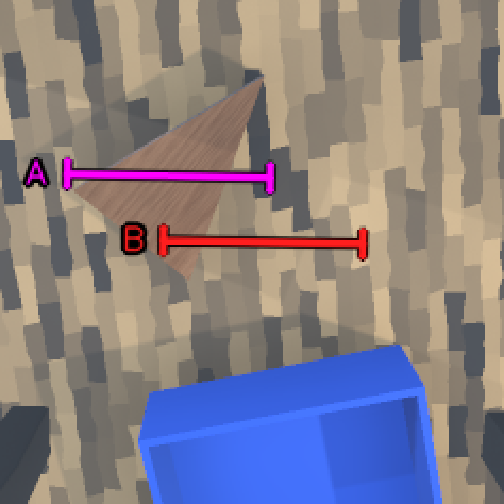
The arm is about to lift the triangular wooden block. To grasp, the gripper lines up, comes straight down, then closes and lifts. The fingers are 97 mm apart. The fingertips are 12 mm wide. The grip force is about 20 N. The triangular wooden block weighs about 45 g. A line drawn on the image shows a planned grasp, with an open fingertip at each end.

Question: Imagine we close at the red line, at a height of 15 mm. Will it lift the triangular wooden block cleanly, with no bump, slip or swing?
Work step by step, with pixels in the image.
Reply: Open fingertips: (163, 240) and (362, 243)
Way in: a finger hits the triangular wooden block at (161, 255).
Answer: No
